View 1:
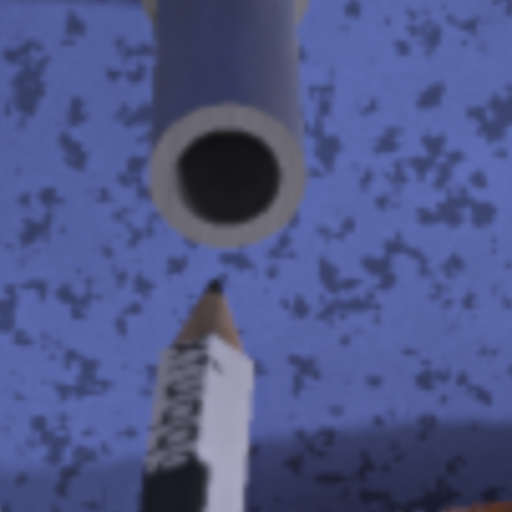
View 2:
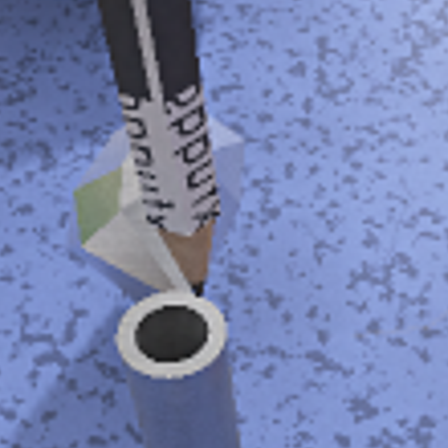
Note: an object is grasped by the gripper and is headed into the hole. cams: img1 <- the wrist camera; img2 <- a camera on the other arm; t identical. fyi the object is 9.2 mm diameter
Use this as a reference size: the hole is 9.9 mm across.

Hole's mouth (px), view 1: (227, 177)
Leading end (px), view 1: (214, 283)
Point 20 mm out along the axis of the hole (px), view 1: (228, 286)
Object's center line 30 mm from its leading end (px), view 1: (194, 468)
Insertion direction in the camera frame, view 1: [0.01, -0.62, 0.78]
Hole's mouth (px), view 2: (171, 333)
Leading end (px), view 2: (199, 294)
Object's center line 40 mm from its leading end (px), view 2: (149, 31)
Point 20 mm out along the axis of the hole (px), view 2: (151, 228)
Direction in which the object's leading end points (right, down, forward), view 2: [0.00, 0.52, 0.86]
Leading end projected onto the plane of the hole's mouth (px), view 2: (207, 345)
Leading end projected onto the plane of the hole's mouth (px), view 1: (214, 227)
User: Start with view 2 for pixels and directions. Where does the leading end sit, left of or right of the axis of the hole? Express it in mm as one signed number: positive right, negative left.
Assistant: 4.3
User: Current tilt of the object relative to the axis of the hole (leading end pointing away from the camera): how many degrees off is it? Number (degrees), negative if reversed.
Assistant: 3
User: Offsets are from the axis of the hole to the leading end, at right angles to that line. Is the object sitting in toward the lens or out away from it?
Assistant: in
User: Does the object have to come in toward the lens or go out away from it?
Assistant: out
